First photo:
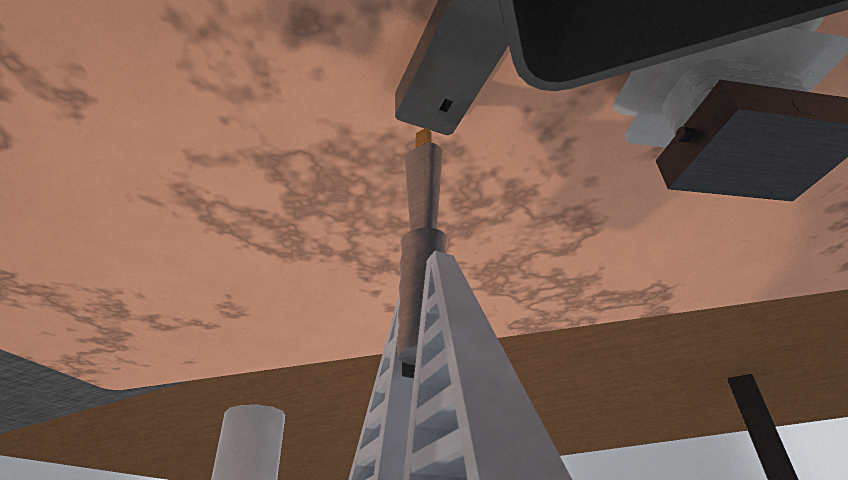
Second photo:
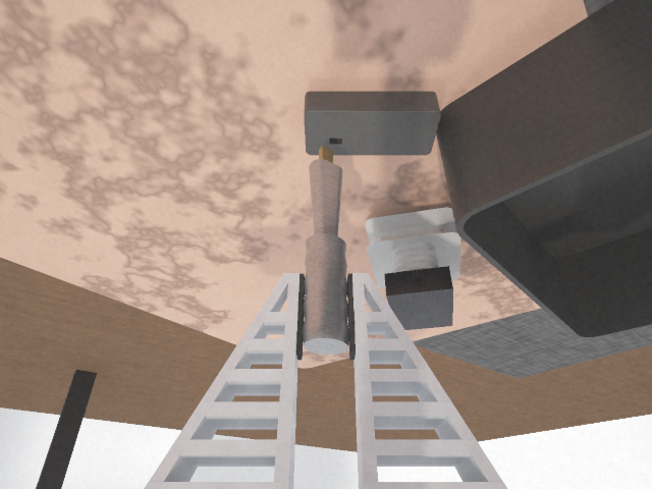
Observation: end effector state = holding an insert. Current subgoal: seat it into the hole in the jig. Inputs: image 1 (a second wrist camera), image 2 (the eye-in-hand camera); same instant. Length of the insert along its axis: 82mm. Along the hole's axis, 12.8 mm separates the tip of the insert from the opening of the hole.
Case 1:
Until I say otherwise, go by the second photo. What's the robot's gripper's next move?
Tilt the insert's tail end 2 degrees farther from the camera, pivoting on its tip. Turn it 31 degrees counterclockwise, as seen from its tail end. Move the insert 4.1 mm right and 7.5 mm farther from the camera. Then guide it straight in.
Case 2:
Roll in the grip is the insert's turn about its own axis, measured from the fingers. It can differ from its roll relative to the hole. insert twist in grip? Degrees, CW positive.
+31°
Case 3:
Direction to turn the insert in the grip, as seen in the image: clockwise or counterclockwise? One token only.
counterclockwise
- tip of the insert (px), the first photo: [423, 132]
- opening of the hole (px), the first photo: [445, 105]
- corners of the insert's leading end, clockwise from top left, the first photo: [415, 133], [427, 126], [431, 131], [420, 137]
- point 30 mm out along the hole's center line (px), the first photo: [451, 166]
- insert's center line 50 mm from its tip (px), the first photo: [423, 250]
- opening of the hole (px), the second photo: [335, 141]
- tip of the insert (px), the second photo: [325, 149]
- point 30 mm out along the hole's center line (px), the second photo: [336, 195]
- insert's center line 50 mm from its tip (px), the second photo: [325, 253]
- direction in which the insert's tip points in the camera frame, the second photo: [0.00, -0.81, 0.59]
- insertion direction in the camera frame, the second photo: [0.00, -0.83, 0.56]
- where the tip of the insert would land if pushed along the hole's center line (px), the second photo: [326, 127]
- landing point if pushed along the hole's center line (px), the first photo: [422, 108]
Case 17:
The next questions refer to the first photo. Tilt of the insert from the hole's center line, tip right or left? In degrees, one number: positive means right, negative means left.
2
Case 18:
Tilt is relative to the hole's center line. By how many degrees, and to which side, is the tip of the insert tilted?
2° to the right
